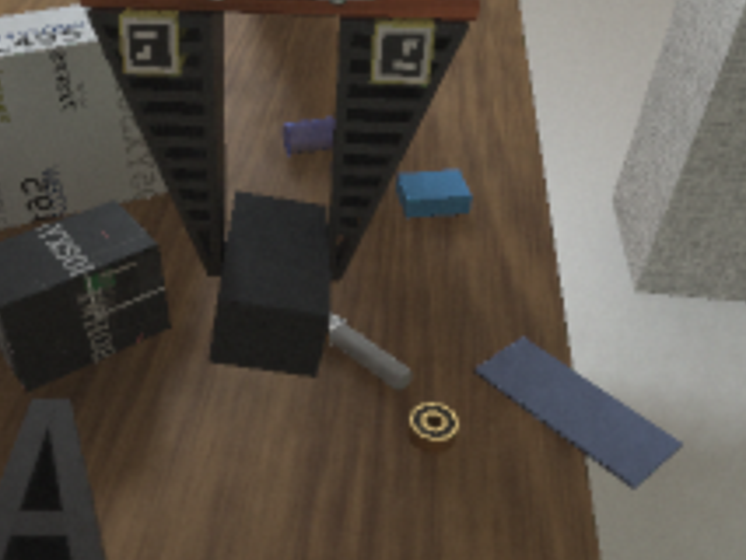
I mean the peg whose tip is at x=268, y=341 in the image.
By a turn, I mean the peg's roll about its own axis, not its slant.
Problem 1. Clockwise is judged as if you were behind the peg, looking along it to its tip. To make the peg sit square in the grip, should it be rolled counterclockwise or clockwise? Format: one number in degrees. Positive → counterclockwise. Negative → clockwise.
-8.3
